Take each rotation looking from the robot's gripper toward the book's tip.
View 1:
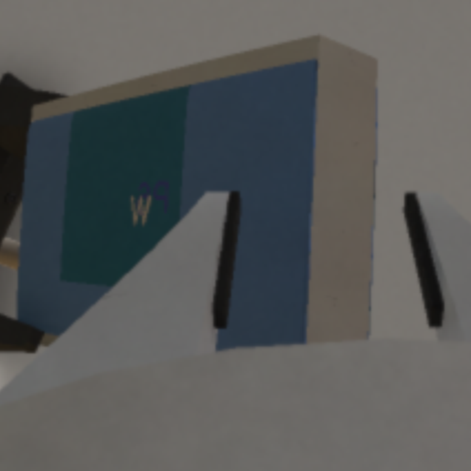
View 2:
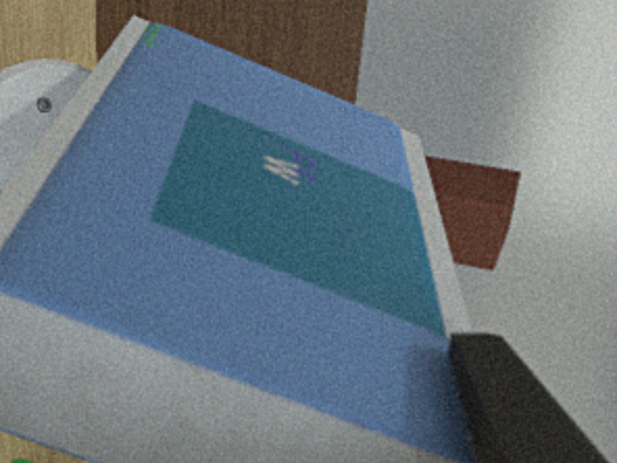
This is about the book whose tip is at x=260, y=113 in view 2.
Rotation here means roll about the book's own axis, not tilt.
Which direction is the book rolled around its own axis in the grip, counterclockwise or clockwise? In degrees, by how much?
22° clockwise
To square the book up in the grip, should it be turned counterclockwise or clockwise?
Counterclockwise
